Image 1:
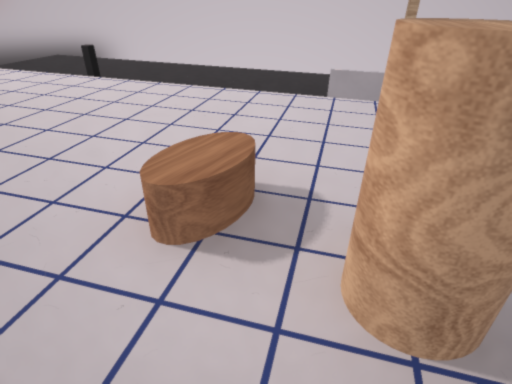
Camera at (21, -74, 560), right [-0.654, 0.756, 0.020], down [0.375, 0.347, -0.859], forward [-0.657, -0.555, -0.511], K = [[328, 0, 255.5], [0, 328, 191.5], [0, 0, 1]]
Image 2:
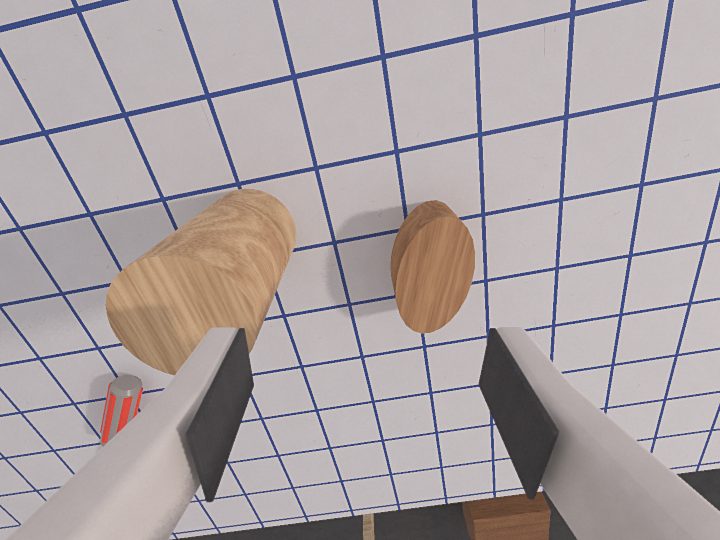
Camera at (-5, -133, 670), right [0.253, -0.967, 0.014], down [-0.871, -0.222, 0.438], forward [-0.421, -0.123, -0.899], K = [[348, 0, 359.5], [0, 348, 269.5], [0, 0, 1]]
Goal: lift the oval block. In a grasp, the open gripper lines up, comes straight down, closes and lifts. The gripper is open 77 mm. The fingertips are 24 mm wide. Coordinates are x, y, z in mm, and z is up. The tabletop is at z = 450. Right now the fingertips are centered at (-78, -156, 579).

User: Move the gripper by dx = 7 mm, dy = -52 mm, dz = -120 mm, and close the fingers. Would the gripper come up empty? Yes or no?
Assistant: No

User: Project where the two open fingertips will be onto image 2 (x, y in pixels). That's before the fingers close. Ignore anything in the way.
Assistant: (382, 241) and (500, 241)

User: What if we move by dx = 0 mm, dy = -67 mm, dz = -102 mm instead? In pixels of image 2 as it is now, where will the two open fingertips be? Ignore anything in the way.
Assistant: (405, 268) and (529, 268)

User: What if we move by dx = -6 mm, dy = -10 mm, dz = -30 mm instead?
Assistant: (291, 324) and (475, 324)

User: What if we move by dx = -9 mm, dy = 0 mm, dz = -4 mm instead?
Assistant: (250, 368) and (469, 368)
